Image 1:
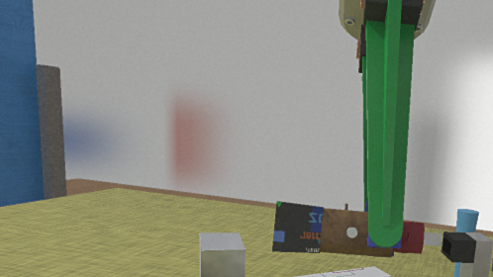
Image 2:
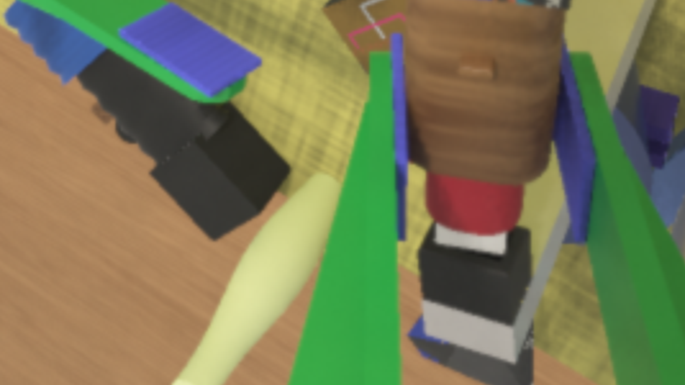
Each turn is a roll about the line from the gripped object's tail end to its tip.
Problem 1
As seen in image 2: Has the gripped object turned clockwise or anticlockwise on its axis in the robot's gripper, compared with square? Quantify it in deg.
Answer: 12° clockwise
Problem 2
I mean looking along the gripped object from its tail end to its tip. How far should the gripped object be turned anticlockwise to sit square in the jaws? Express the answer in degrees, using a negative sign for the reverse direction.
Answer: +12
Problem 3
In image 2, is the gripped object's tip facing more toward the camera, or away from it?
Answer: Away
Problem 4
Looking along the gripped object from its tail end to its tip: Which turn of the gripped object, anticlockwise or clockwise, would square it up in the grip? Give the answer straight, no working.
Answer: Anticlockwise
